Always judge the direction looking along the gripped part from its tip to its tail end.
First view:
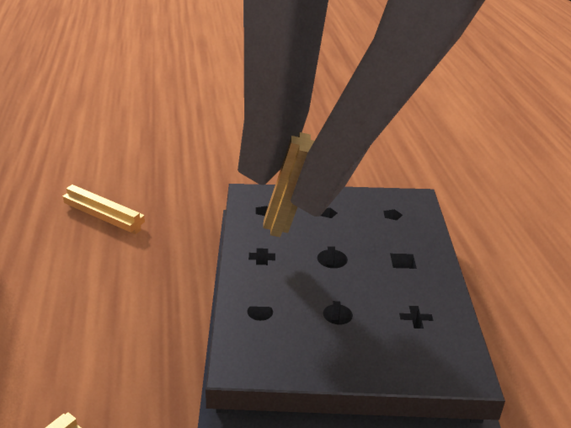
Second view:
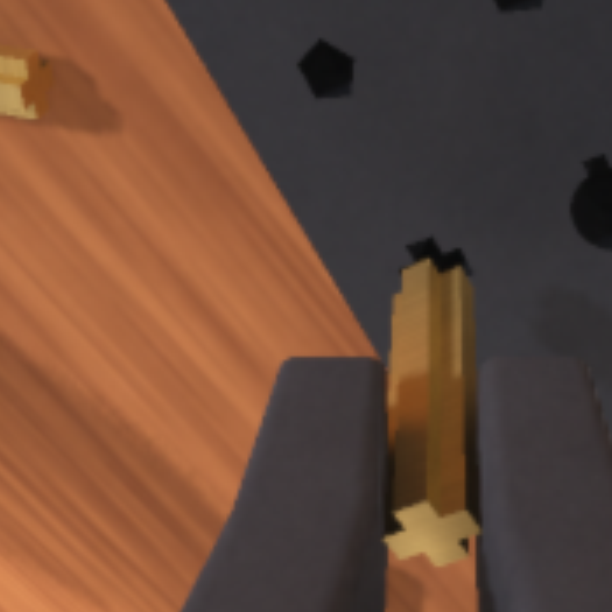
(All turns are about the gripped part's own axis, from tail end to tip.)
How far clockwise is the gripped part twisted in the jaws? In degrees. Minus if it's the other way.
28

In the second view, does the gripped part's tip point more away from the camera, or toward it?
away
